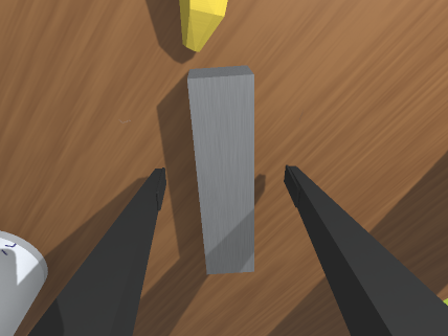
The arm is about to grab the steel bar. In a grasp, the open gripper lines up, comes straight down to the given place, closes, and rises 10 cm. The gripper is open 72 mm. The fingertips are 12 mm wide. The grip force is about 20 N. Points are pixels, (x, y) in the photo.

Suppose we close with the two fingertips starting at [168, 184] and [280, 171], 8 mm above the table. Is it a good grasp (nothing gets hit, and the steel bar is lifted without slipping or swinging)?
Yes
